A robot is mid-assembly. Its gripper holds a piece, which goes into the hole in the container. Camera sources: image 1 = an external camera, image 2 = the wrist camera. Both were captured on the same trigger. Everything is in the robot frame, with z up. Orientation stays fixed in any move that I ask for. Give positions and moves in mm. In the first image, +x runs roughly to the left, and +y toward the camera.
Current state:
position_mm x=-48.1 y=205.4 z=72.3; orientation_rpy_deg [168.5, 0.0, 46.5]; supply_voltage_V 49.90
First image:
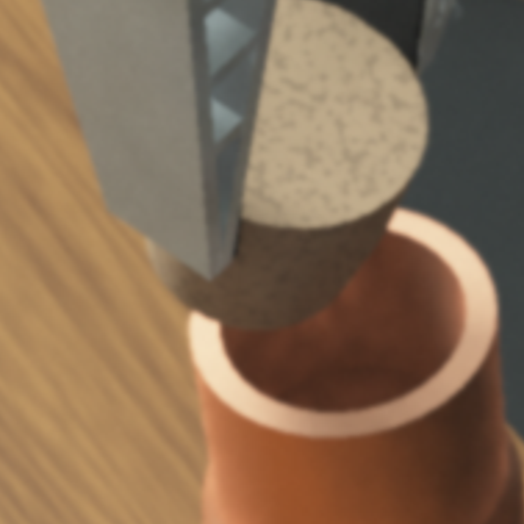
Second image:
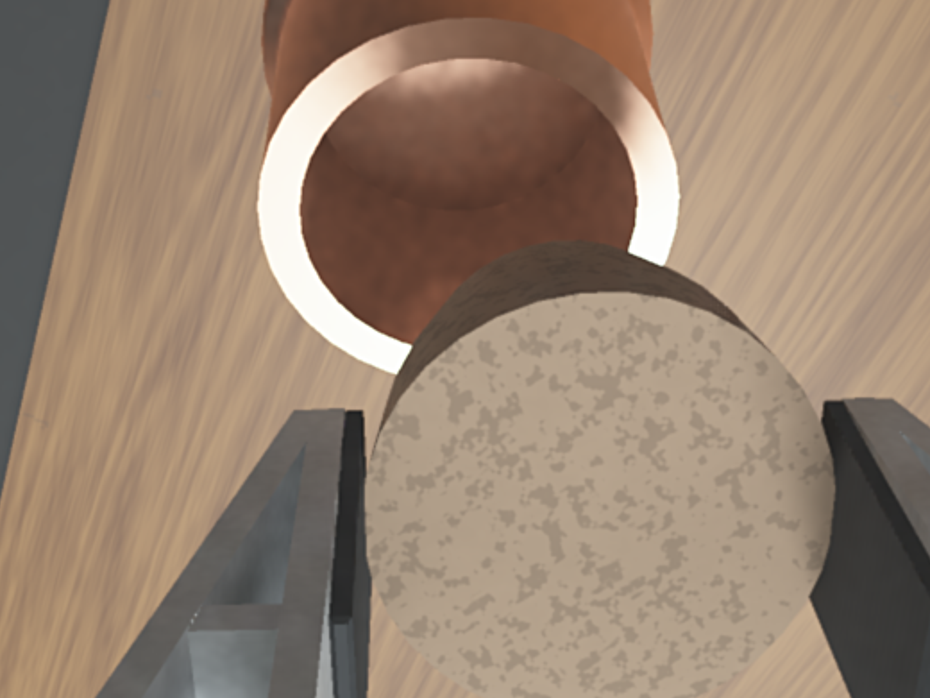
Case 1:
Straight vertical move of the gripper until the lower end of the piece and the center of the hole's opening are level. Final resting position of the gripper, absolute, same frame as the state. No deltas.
x=-48.1 y=205.4 z=56.2
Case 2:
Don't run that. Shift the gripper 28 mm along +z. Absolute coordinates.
x=-48.1 y=205.4 z=100.3
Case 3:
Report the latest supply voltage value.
49.90 V
